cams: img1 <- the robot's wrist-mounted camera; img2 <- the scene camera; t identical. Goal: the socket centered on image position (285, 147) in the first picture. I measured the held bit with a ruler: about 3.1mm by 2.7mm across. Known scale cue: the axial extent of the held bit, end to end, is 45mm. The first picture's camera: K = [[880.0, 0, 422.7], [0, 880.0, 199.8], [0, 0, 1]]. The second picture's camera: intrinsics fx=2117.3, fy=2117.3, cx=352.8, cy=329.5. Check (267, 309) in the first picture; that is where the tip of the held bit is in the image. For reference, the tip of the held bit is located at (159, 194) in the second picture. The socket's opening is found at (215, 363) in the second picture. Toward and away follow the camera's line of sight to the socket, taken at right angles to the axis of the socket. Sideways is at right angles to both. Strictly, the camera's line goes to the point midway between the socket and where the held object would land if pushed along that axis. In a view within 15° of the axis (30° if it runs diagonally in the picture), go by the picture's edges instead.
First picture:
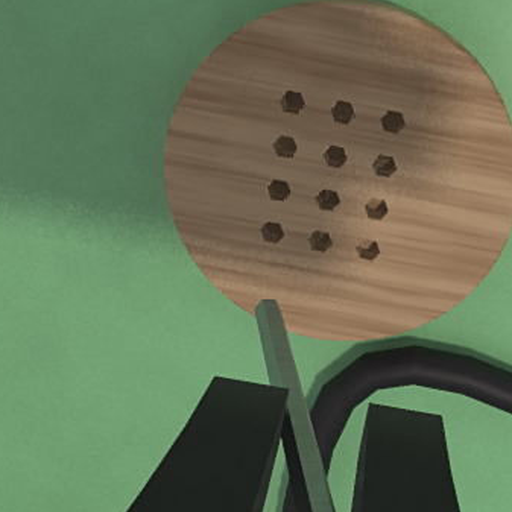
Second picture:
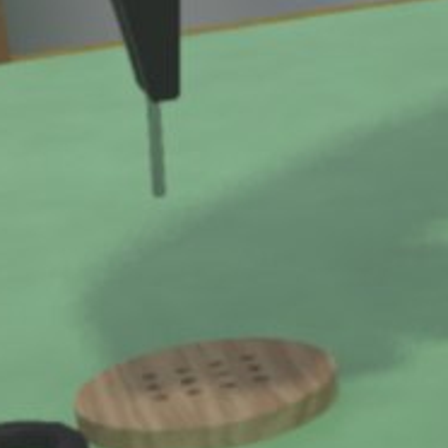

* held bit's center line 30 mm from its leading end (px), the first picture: (304, 462)
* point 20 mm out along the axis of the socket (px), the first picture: (263, 187)
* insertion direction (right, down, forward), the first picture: [0.00, -0.33, 0.94]
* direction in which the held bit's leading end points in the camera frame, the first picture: [-0.27, -0.32, 0.91]
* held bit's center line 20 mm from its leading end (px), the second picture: (153, 109)
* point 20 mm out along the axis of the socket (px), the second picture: (202, 277)
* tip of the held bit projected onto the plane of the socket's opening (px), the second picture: (187, 376)
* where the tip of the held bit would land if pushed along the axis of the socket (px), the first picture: (310, 194)

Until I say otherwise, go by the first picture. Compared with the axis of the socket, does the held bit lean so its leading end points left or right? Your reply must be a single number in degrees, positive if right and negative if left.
-14

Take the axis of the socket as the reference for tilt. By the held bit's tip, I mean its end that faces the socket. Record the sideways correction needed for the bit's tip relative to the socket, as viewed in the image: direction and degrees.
Right, 14°

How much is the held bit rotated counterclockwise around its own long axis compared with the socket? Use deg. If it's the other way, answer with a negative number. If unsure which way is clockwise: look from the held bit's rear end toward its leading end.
0

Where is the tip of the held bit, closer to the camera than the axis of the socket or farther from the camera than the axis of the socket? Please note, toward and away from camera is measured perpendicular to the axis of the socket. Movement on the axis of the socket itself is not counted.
farther

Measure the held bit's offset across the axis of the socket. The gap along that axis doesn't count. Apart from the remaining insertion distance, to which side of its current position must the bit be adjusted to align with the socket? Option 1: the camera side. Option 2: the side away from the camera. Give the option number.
1
